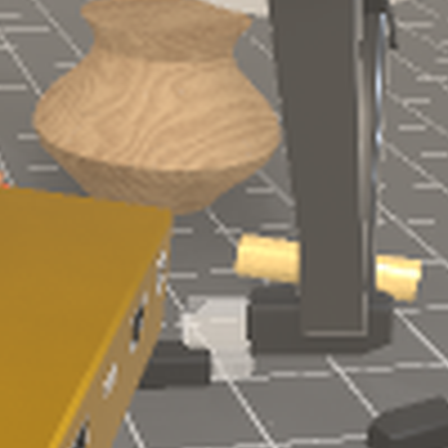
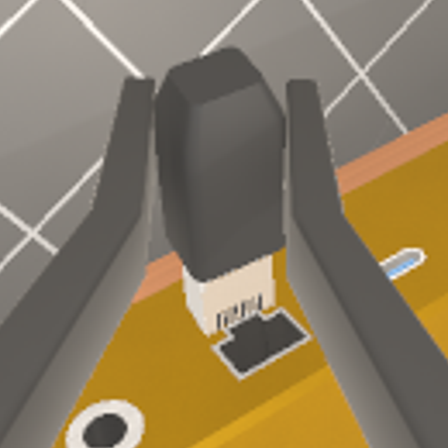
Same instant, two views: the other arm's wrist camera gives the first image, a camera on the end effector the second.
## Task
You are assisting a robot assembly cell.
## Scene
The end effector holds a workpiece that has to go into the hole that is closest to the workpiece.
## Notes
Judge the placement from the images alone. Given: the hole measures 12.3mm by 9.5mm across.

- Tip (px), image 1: (186, 320)
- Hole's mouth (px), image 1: (137, 322)
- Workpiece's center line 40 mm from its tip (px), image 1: (365, 319)
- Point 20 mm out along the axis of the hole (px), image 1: (224, 336)
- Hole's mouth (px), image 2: (261, 342)
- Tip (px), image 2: (230, 305)
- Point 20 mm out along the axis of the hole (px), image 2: (244, 243)
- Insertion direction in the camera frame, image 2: [0.14, 0.89, 0.44]
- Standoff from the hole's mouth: 10.5 mm
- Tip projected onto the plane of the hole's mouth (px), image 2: (239, 355)
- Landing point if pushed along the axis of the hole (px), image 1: (141, 313)

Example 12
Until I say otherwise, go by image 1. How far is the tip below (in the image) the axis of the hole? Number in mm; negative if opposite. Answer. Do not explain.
-2.1

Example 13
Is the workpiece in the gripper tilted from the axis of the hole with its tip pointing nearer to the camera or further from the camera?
Further

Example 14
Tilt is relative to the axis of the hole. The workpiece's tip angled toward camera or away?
away

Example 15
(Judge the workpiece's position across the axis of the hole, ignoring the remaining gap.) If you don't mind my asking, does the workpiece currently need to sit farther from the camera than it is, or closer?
closer

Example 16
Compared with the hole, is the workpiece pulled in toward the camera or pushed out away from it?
Pushed out

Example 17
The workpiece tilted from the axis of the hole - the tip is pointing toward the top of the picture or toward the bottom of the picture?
Down

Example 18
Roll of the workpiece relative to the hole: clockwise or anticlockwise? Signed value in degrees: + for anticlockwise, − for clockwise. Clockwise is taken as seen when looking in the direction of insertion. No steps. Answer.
-4
